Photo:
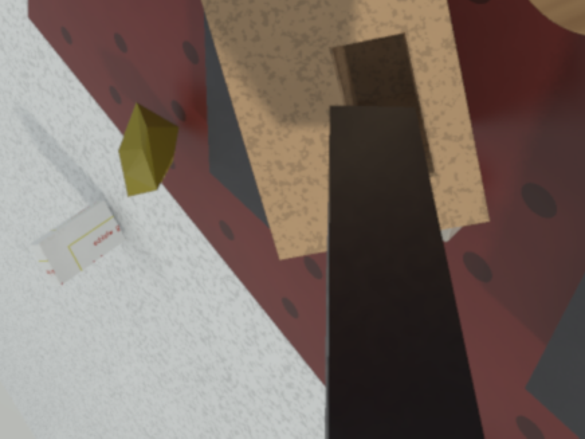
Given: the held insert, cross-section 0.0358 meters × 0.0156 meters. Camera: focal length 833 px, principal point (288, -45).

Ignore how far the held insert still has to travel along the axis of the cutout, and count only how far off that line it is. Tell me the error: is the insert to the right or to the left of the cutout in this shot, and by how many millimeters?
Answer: To the left, 5.4 millimeters

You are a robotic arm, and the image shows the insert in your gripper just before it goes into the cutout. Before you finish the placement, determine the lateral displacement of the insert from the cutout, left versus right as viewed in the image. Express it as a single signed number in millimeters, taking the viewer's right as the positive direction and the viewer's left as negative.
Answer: -5.4 mm

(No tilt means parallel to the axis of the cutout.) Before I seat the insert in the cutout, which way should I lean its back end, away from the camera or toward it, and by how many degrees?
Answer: Away from the camera, by 4.0 degrees.

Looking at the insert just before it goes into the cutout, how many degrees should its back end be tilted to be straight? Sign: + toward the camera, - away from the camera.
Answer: -4.0°

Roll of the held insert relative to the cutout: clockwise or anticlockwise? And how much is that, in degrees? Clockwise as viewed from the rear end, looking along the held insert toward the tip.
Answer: Clockwise, 13.8 degrees

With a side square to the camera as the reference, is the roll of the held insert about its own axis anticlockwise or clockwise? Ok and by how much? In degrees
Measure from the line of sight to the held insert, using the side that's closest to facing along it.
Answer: Clockwise, 5.7 degrees
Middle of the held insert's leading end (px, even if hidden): (368, 188)
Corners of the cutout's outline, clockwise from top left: (331, 48), (405, 33), (435, 174), (366, 187)
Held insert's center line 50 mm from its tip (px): (385, 395)
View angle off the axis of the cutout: 31.2 degrees

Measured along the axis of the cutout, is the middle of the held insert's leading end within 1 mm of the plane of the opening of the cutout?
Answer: No
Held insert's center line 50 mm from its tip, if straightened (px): (394, 415)
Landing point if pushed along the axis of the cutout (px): (360, 113)
